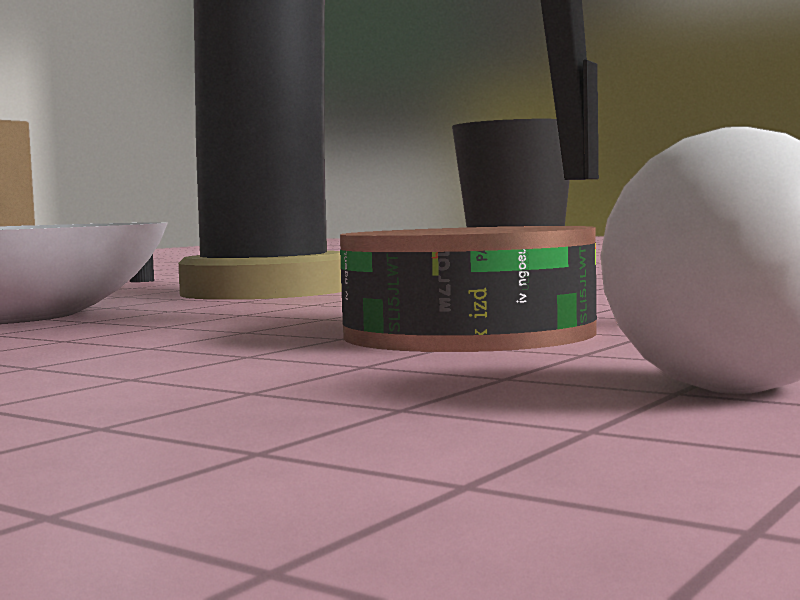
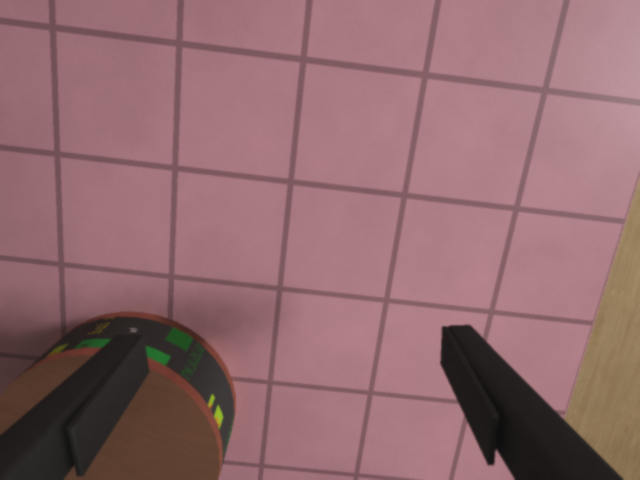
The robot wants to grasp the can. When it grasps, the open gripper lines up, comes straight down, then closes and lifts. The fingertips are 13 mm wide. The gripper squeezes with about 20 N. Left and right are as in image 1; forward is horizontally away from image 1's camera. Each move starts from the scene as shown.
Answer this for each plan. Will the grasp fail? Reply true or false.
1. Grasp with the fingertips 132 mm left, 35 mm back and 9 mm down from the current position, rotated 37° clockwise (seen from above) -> true
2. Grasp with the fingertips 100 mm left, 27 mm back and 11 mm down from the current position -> true
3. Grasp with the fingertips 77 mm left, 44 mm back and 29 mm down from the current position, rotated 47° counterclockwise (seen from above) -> true
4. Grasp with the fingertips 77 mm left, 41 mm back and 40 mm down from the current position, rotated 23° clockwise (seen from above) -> true
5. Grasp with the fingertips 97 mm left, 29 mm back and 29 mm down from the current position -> false
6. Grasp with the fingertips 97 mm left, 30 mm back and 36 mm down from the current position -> false
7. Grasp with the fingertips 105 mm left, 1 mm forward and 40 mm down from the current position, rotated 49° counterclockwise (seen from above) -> true
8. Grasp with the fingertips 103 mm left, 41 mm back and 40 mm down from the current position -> true
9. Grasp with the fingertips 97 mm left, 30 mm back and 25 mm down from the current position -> false
